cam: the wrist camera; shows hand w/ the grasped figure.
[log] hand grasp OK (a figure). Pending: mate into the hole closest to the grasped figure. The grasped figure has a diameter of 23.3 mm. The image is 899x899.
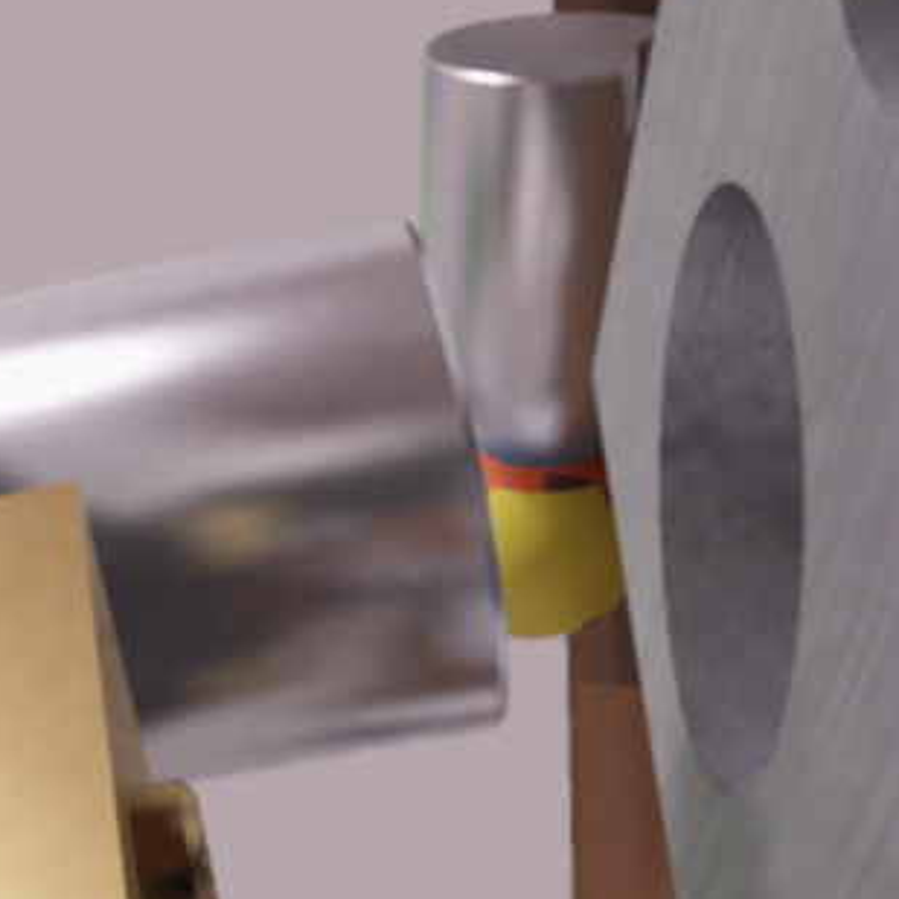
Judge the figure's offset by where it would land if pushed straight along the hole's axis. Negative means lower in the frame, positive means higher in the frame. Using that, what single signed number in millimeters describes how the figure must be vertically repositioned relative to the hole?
-1.5 mm

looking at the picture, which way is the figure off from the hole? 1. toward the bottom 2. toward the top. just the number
2

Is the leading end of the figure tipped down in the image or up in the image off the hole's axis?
Up

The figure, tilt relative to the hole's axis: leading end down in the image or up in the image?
Up

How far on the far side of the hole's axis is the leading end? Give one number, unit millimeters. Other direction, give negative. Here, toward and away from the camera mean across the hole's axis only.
-0.9

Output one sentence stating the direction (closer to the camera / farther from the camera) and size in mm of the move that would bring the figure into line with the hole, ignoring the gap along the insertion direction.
Move it 0.9 mm farther from the camera.
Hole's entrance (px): (721, 495)
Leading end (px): (451, 470)
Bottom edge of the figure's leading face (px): (497, 716)
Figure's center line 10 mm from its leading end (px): (225, 515)
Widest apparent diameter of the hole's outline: 618 px
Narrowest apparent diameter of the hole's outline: 145 px
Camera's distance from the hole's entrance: 10.0 cm
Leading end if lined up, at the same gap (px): (449, 503)
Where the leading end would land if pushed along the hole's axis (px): (725, 461)
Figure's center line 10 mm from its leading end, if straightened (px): (221, 478)
